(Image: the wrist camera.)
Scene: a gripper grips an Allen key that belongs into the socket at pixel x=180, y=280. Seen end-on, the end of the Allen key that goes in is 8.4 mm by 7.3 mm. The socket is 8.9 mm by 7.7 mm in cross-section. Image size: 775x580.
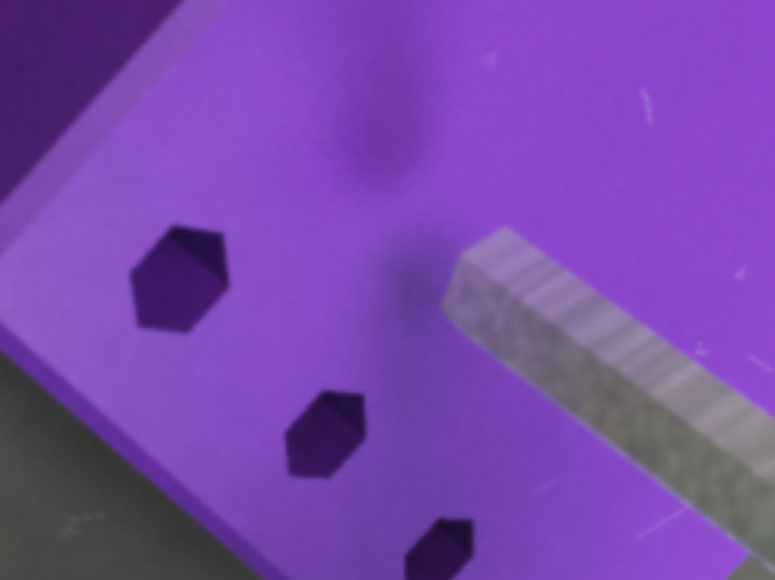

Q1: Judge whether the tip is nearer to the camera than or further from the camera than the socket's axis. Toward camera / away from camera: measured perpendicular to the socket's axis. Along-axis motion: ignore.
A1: Further
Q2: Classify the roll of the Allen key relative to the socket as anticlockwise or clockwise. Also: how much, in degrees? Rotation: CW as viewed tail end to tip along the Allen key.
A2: Clockwise, 23.8 degrees
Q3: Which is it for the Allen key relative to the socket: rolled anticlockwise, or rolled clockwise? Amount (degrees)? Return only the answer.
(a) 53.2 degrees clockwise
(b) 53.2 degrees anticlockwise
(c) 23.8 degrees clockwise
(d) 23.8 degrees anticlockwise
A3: c
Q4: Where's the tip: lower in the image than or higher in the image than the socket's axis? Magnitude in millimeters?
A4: Higher, 13 mm
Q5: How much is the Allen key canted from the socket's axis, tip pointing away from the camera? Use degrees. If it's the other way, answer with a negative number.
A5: -3.4
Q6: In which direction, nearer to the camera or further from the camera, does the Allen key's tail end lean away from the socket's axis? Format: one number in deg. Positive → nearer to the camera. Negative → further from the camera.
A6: -3.4
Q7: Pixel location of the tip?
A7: (480, 278)
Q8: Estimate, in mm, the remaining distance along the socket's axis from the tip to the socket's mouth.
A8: 10 mm
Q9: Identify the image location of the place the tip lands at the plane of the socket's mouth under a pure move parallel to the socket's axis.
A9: (399, 218)
